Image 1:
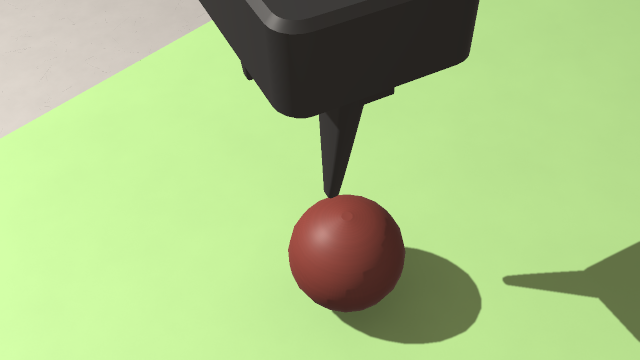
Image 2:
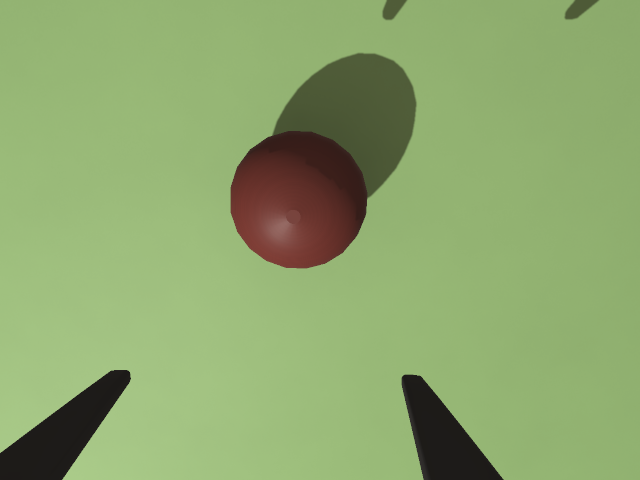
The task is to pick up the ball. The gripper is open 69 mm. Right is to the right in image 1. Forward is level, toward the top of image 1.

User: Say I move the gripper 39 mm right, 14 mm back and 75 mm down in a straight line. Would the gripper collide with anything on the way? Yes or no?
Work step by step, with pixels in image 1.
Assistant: Path of the gripper's tip: (287, 129) to (382, 268)
Height above the table: 125 mm to 50 mm
After 79 mm, a finger hits the ball at (337, 205).
Answer: Yes
